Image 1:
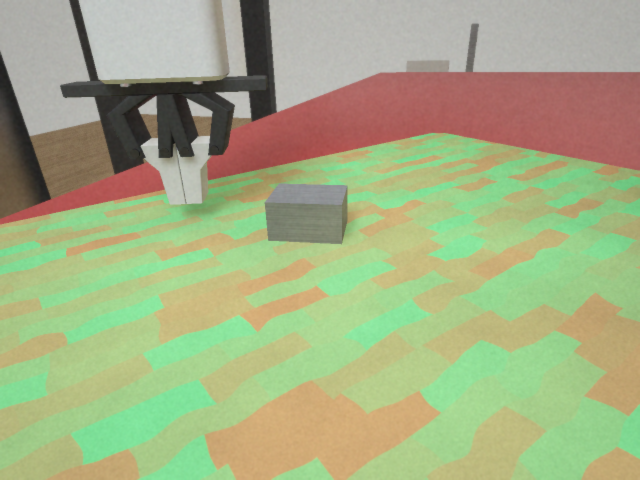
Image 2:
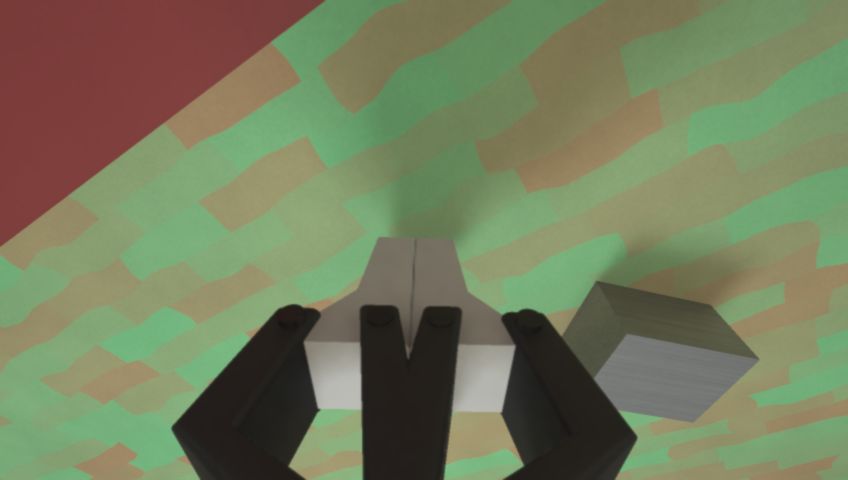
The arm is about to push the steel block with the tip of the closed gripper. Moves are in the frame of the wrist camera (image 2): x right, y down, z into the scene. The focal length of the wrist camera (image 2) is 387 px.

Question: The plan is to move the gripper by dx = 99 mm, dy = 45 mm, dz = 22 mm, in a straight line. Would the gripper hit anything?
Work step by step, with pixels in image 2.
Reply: Path of the gripper's tip: (415, 268) to (736, 409)
Height above the table: 11 mm to 15 mm
After 43 mm, a finger hits the steel block at (595, 377).
Answer: Yes.

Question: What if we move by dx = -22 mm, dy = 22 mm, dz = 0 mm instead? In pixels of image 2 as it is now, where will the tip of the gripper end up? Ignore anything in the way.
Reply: (328, 357)
